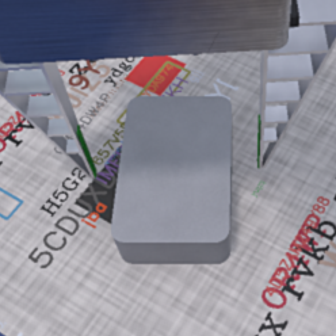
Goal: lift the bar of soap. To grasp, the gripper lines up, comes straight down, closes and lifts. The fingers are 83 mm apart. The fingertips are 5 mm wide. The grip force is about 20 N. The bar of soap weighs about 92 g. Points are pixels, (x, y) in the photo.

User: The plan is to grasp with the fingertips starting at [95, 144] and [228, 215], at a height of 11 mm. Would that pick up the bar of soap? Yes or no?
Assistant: No
